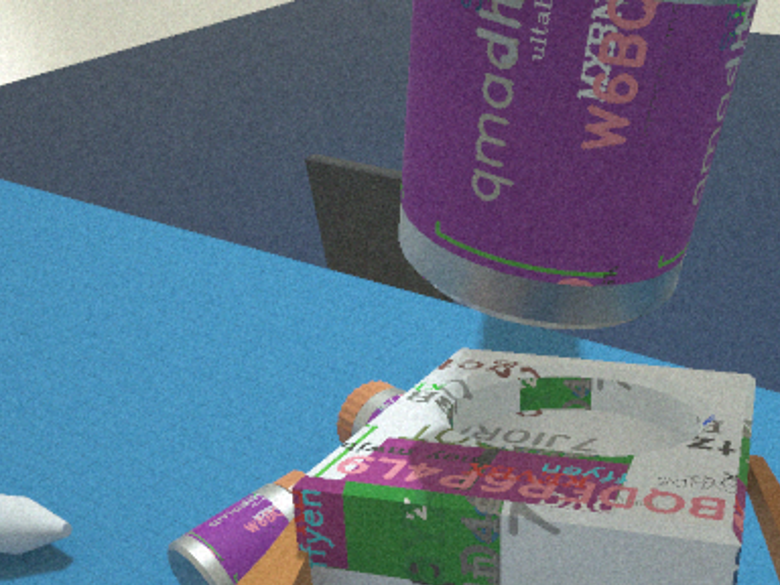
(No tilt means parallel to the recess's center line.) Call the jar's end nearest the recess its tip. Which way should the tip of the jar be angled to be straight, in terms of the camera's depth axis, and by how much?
Toward the camera, 16°
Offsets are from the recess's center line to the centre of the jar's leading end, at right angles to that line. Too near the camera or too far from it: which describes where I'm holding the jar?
Too near the camera.
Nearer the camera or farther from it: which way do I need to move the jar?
Farther from it.
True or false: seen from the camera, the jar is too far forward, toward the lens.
True
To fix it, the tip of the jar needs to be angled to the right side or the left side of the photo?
It needs to be angled to the right side.
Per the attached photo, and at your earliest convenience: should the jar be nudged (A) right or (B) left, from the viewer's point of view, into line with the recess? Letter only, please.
A
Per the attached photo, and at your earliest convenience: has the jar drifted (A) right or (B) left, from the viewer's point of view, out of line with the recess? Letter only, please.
B
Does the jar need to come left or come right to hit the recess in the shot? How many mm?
Right, 6.8 mm
